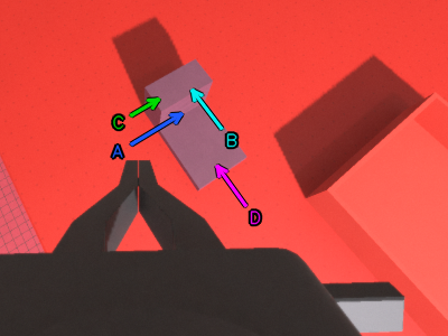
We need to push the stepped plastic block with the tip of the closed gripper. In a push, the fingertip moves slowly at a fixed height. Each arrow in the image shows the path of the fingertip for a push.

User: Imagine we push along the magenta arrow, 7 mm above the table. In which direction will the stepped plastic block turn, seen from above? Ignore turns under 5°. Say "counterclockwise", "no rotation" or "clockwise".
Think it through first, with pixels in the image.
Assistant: The push goes from (245, 205) to (217, 166).
In the image, it goes mostly up.
The center of mass is at (184, 113). Projected to the push's height, it's at (183, 118).
The push's line passes through the center of mass.
Pushing up, through the center of mass, slides it with almost no turn.
Answer: no rotation
